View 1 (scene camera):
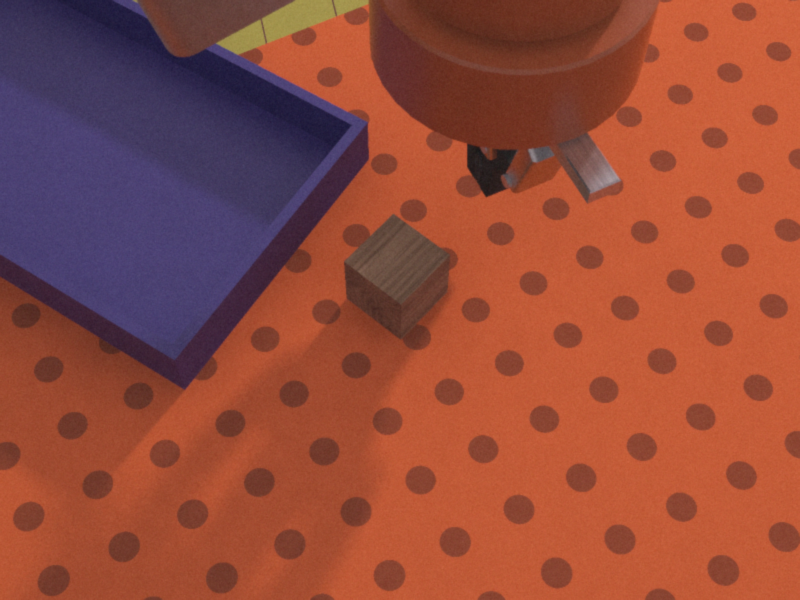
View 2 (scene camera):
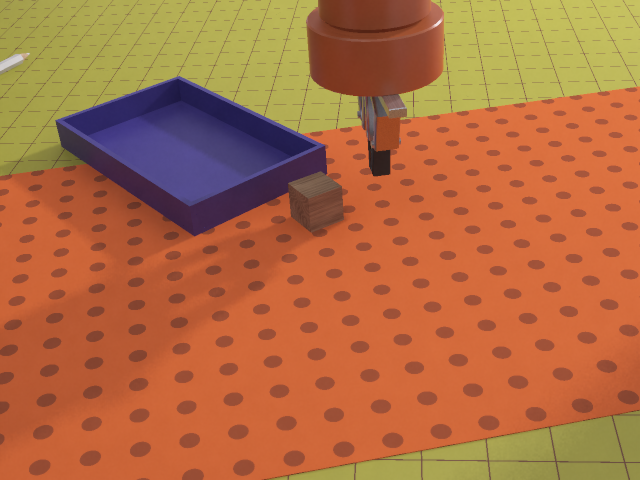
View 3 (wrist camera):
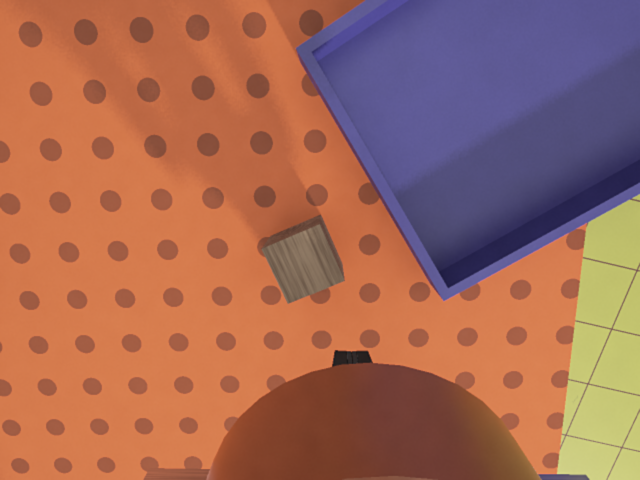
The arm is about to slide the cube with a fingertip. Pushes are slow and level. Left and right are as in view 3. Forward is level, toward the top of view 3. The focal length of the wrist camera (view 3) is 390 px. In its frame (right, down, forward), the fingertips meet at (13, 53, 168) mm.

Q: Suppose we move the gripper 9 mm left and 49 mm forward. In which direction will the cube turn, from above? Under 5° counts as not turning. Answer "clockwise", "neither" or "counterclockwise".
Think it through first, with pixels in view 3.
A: The push goes from (351, 362) to (331, 251).
In view 3, it goes mostly up.
The center of mass is at (305, 256). Projected to the push's height, it's at (304, 260).
The push's line passes right of the center of mass.
Pushing up, right of the center of mass, turns it counterclockwise.
Answer: counterclockwise
